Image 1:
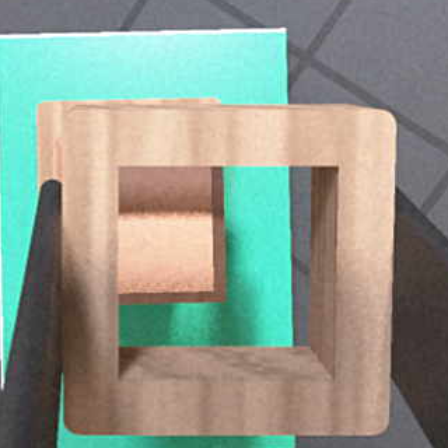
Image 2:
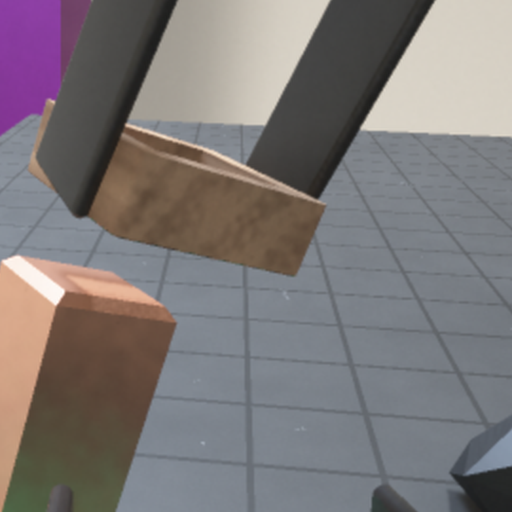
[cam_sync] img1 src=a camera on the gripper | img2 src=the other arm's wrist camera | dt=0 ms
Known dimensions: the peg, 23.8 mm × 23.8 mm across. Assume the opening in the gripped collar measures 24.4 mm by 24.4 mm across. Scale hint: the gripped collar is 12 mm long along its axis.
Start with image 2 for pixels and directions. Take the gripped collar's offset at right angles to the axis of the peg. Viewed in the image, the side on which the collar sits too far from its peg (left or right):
Right
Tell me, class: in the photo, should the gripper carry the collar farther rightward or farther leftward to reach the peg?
It should carry it farther leftward.
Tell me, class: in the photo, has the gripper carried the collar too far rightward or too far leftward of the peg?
It has carried it too far rightward.
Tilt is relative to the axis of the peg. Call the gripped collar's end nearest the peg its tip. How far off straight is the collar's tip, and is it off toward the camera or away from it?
3°, away from the camera
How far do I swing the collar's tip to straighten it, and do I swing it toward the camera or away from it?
3°, toward the camera
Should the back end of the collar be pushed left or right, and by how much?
Left, 2°
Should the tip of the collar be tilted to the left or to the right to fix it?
The tip should be tilted to the right.
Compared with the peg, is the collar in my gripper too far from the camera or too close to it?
It's too far from the camera.
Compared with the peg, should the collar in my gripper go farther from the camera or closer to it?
It should go closer to the camera.
